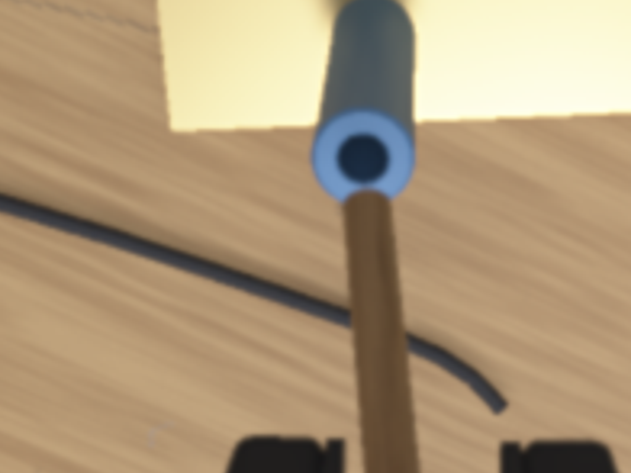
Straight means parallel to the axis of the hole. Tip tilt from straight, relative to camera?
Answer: 22° toward the camera.
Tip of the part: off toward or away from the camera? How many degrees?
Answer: Toward, 22°
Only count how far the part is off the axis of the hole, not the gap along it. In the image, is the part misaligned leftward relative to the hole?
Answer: No
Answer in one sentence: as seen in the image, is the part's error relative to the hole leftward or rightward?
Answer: Its error is rightward.
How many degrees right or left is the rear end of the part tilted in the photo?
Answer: 7° right.
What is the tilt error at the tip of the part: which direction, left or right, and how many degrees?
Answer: Left, 7°
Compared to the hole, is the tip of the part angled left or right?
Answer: Left.
